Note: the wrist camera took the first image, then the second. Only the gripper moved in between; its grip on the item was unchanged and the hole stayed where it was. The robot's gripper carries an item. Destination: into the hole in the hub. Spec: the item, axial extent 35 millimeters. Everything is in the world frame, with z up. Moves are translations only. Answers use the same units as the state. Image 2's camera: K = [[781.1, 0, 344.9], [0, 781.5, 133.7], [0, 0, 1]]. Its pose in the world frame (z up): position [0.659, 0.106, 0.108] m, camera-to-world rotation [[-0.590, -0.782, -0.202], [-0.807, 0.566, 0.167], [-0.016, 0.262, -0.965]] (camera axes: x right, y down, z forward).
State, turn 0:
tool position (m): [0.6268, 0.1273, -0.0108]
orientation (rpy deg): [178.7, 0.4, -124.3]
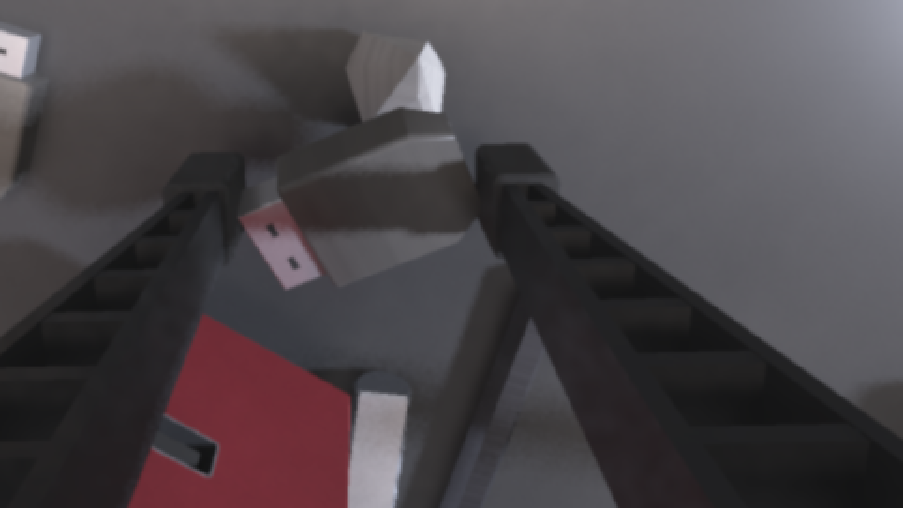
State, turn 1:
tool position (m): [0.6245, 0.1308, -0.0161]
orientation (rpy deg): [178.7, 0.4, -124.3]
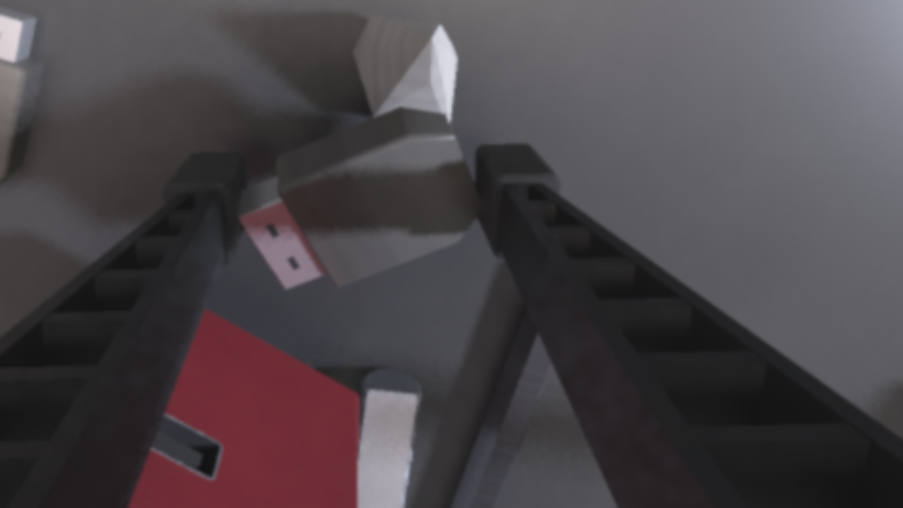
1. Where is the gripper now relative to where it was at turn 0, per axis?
[-0.0023, 0.0035, -0.0053]
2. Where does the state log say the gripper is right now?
[0.6245, 0.1308, -0.0161]
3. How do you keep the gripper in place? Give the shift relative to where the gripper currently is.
[0.0000, 0.0000, 0.0000]
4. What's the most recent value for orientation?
[178.7, 0.4, -124.3]
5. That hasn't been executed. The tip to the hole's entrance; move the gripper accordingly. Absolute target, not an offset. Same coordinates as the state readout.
[0.6165, 0.1514, 0.0078]
